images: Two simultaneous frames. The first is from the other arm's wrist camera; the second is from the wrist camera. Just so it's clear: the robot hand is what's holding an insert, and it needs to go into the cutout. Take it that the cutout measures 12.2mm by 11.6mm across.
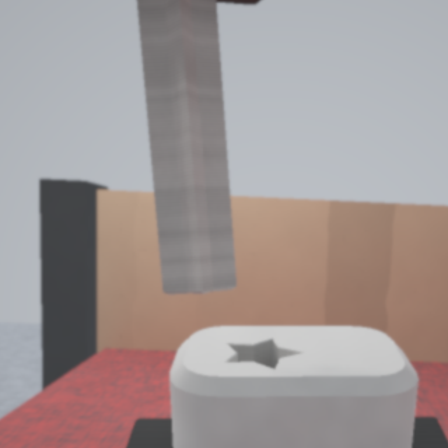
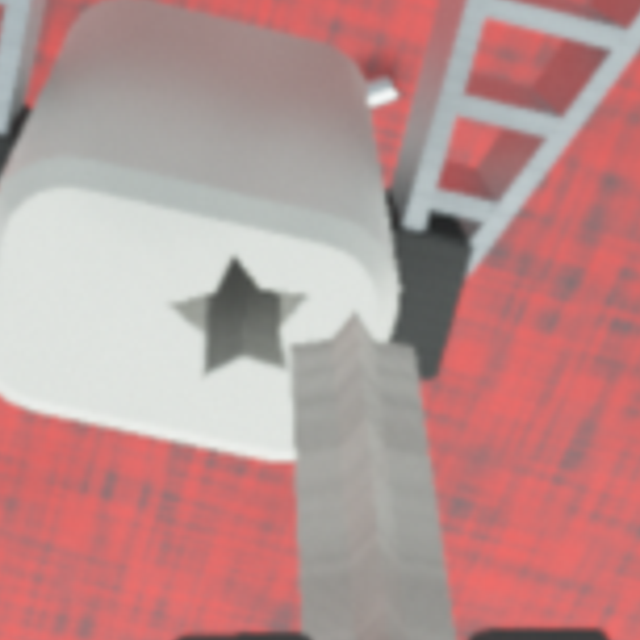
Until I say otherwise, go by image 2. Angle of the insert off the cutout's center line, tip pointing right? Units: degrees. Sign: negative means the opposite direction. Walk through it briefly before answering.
Tip at x=350, y=359
30 mm back along its center line: x=374, y=629
If it were straight, that would be at x=366, y=560
The difference has a component of 10.0 px right
At about 15.11 px/mm, that's 10.0 / 15.11 = 0.7 mm
Its rear end leans asin(0.7 / 30) = 1° that way, so its tip points left
Final answer: -1
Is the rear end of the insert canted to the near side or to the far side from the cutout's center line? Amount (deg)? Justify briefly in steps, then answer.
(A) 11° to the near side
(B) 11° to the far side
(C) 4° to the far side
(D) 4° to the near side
If it were straight, the insert would be seen about 26° from end-on
It's seen about 37° from end-on
Its rear end leans 37 - 26 = 11° to the far side, so its tip points to the near side
Final answer: B
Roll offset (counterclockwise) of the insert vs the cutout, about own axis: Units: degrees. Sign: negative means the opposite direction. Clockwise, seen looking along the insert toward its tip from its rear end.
-7
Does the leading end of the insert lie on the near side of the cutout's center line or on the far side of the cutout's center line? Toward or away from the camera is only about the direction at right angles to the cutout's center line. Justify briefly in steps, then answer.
Image 2: tip at x=350, y=359, cutout at x=240, y=320
Image 1: tip at x=199, y=291, cutout at x=260, y=352
Let g be the gap along the axis, d the offset away from image 2's camera, and s the offset to the right in image 2
s ≈ 9.3 mm
In image 2 it looks 2.6 mm out along the axis: 0.42 g + 0.91 d - 0.07 s = 2.6
In image 1 it looks 8.6 mm out along the axis: 0.93 g + 0.37 d - 0.1 s = 8.6
Solving: g = 10.8 mm, d = -1.4 mm
Final answer: Near side
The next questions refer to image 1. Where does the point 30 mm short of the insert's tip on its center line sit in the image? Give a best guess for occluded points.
x=181, y=67
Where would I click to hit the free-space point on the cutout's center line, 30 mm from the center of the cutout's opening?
x=261, y=148
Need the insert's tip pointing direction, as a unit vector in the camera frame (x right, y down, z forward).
[0.06, 0.99, 0.13]
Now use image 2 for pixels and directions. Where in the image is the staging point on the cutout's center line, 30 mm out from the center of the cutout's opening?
x=229, y=495
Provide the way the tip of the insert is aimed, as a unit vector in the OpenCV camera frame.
[-0.05, -0.58, 0.81]
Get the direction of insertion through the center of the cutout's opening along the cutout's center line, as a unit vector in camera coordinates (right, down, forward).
[-0.03, -0.41, 0.91]
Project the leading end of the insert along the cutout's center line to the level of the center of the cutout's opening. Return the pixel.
x=345, y=305
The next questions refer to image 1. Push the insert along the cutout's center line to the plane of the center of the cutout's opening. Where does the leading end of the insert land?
x=201, y=361
